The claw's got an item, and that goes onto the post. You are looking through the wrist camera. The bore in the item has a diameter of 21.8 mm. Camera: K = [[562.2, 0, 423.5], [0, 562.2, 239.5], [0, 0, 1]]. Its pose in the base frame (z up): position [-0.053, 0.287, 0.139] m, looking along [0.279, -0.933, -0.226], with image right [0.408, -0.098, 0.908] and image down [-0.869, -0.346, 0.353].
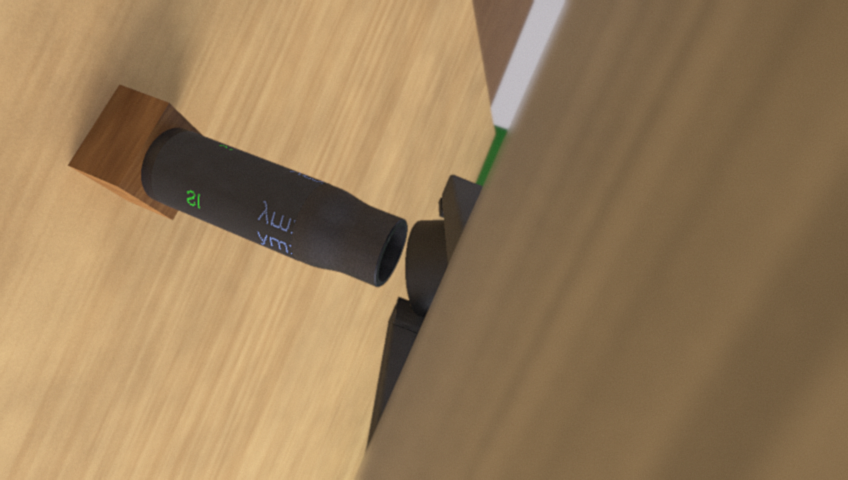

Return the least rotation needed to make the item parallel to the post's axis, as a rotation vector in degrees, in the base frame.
[11, -19, 0]

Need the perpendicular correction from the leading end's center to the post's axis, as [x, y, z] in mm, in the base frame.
[1.0, -0.6, 0.0]

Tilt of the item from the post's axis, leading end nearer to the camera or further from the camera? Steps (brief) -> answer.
If it were straight, the item would be seen about 78° from end-on
It's seen about 72° from end-on
Its rear end leans 78 - 72 = 6° nearer to the camera, so its leading end points further from the camera
Answer: further

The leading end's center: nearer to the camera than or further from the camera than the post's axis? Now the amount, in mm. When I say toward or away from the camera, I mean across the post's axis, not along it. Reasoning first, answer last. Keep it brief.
Leading end at (420, 268), post at (392, 253)
Gap along the axis ≈ 9.2 mm
Pushed straight on, it lands at (390, 256)
Its miss has a component of 0.8 px nearer to the camera
Scale that way ≈ 0.96 px/mm
Offset = 0.8 / 0.96 = 0.8 mm
Answer: nearer, 0.8 mm

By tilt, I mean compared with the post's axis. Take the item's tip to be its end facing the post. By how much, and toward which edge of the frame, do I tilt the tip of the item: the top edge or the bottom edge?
21° toward the top edge

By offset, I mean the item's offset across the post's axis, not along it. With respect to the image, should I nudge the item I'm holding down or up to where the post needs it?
up

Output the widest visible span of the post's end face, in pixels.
71 px

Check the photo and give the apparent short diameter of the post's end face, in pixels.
19 px

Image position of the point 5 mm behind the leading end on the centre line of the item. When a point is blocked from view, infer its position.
(437, 268)

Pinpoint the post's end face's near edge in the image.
(383, 249)

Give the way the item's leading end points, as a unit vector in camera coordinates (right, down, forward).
[-0.95, 0.02, 0.30]

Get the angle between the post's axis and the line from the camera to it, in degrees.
74 degrees

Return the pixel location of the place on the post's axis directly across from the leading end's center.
(422, 265)
